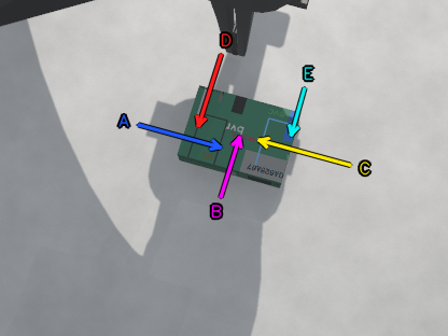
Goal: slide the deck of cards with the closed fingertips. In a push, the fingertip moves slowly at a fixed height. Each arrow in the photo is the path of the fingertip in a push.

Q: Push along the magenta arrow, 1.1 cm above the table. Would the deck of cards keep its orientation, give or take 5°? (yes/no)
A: yes
